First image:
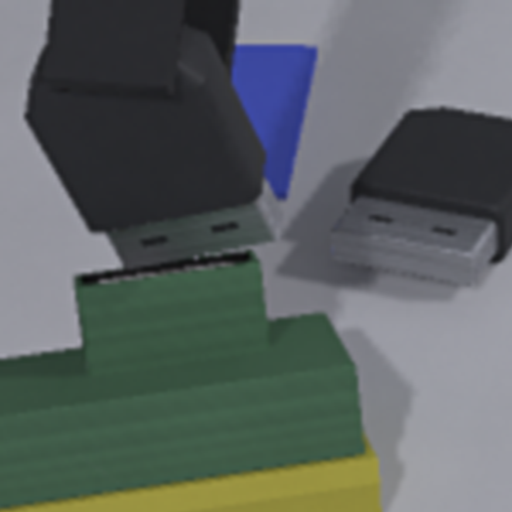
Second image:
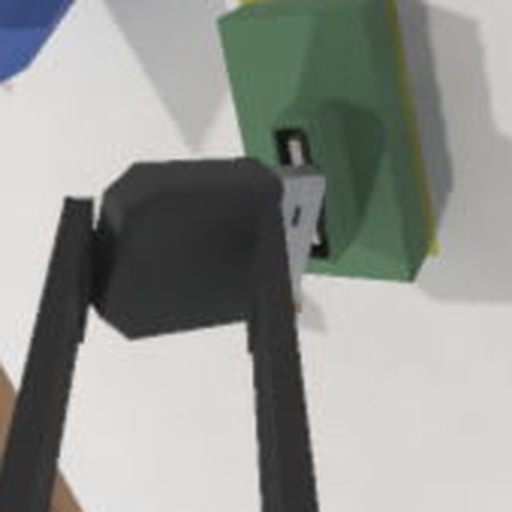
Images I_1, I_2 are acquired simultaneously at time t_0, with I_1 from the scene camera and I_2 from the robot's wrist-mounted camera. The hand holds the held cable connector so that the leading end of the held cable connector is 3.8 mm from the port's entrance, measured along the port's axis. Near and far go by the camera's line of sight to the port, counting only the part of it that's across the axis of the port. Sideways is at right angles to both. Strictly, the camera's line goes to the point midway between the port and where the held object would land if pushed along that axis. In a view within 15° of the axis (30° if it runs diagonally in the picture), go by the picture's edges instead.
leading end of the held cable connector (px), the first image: (203, 240)
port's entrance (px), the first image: (165, 268)
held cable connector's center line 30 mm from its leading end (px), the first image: (137, 117)
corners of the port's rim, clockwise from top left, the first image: (79, 275), (247, 250), (253, 261), (82, 286)
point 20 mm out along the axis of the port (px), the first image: (150, 150)
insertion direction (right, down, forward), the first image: [0.11, 0.89, 0.45]
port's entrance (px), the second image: (302, 194)
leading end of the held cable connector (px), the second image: (302, 233)
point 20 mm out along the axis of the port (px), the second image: (262, 240)
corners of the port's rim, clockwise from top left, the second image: (273, 128), (306, 128), (332, 259), (299, 257)
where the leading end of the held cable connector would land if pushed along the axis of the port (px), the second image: (308, 224)
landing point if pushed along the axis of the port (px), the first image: (205, 262)
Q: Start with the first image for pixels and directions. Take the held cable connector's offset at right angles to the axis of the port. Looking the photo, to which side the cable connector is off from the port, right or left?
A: Right
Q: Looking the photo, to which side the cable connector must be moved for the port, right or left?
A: Left
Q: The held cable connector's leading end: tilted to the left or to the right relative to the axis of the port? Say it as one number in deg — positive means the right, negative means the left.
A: 16
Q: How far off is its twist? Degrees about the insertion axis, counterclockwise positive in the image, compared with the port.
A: -19
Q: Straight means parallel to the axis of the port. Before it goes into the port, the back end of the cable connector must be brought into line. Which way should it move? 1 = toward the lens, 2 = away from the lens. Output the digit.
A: 2
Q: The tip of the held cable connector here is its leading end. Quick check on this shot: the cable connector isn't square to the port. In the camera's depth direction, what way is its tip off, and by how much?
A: Away from the camera, 31°
